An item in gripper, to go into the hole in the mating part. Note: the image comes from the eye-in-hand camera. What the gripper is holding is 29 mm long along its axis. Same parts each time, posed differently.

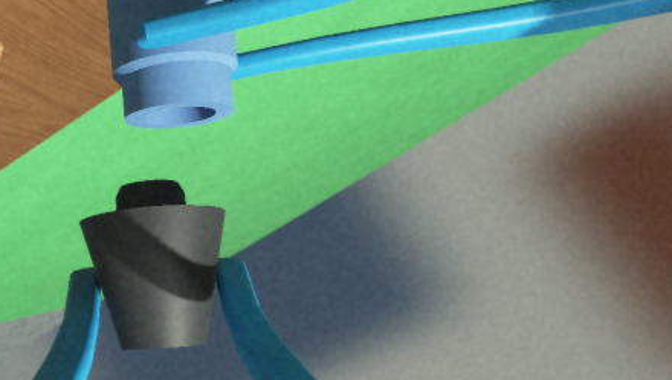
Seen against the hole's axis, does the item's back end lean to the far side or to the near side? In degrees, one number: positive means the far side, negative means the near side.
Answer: -2.9
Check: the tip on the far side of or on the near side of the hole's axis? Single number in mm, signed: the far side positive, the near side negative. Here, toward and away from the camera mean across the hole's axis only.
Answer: 8.4
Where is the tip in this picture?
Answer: (149, 185)
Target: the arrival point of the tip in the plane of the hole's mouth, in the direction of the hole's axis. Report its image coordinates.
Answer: (144, 129)

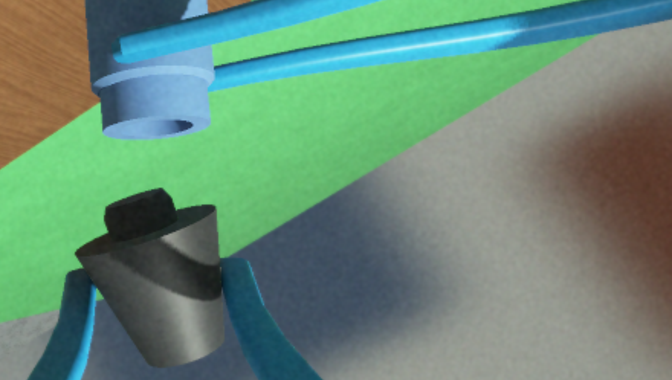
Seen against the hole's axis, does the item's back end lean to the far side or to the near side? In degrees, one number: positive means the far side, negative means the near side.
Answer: 13.4
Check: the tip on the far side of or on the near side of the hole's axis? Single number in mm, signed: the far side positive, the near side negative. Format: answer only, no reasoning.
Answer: 3.0
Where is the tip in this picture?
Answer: (133, 197)
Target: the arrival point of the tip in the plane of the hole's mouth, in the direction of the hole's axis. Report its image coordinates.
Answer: (128, 134)

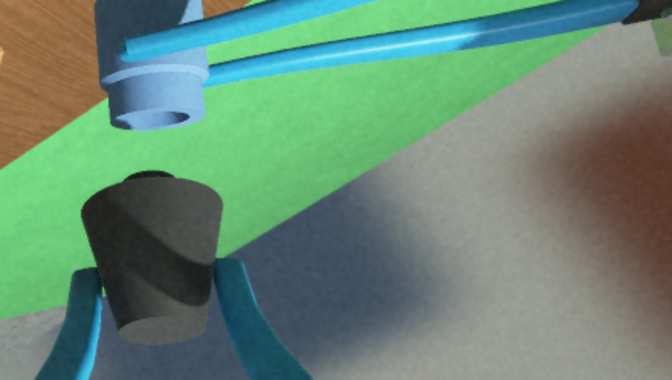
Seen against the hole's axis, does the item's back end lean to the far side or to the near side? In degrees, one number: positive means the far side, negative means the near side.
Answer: -21.5
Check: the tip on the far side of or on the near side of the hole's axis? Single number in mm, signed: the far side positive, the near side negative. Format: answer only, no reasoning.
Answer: -4.8
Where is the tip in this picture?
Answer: (149, 184)
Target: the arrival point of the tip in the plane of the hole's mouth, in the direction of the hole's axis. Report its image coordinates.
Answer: (143, 115)

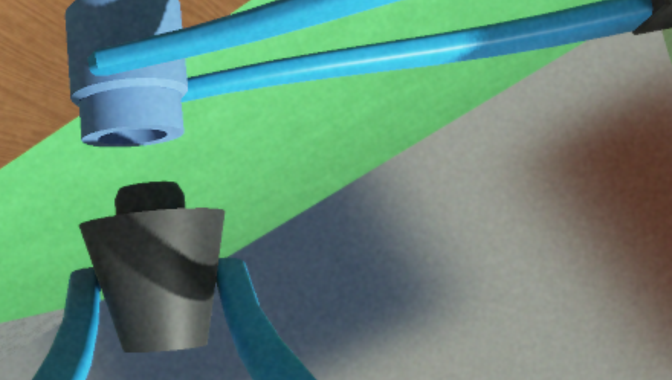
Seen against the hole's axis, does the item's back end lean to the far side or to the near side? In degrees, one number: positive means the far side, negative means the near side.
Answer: -0.7
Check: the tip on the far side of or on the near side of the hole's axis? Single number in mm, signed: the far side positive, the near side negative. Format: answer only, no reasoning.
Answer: -0.2
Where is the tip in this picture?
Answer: (148, 186)
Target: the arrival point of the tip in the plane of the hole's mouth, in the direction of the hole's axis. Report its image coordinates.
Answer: (143, 135)

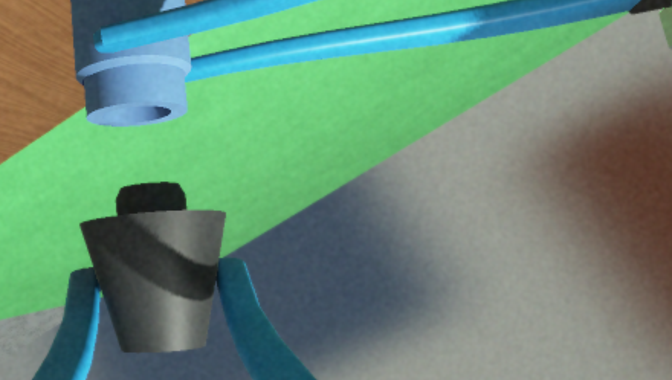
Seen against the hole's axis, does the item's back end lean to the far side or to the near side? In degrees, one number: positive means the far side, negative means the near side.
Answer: 0.0
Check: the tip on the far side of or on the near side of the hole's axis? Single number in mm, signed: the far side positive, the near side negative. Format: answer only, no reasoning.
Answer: -1.8
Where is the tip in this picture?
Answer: (149, 186)
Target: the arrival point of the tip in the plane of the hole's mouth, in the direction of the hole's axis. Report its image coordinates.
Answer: (143, 112)

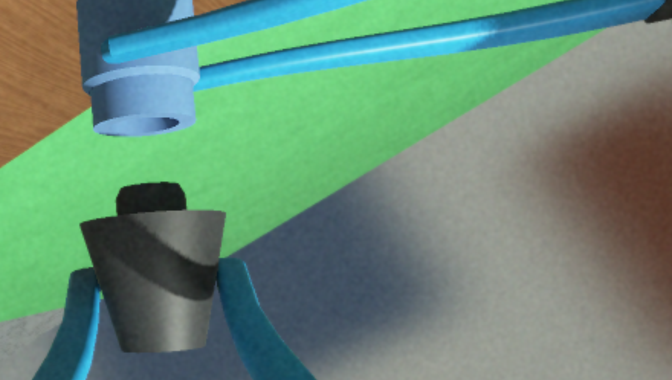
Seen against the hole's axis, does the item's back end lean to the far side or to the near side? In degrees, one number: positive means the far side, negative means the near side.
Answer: 0.0
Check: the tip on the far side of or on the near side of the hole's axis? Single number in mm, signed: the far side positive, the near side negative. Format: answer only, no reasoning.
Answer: 0.0
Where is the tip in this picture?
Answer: (149, 186)
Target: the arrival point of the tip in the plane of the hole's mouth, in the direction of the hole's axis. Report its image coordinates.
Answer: (144, 125)

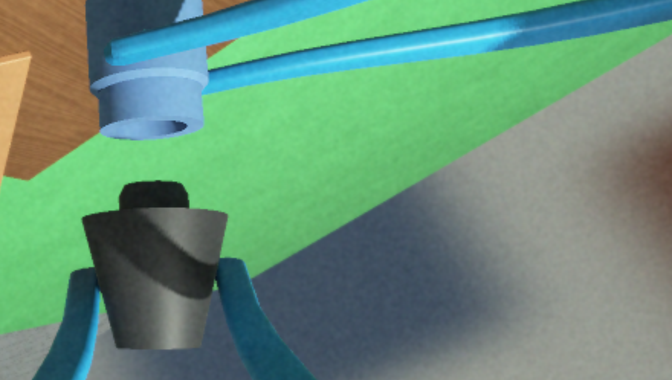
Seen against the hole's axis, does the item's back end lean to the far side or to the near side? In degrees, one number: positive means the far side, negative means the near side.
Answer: -1.5
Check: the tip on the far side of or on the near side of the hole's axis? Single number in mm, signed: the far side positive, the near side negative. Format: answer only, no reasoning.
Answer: 2.0
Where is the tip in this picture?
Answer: (153, 185)
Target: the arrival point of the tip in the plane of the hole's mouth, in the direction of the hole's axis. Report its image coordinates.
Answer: (149, 131)

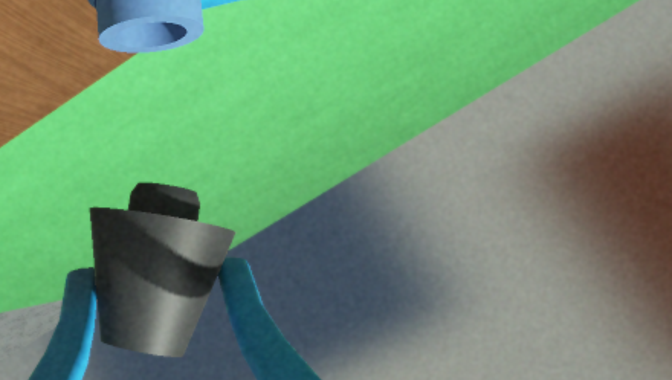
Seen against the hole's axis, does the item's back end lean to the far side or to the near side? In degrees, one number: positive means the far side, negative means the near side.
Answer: 1.1
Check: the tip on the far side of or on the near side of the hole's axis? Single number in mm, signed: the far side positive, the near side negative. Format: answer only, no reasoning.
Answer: 5.5
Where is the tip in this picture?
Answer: (166, 188)
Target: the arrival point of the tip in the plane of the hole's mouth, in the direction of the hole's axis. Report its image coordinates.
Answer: (154, 45)
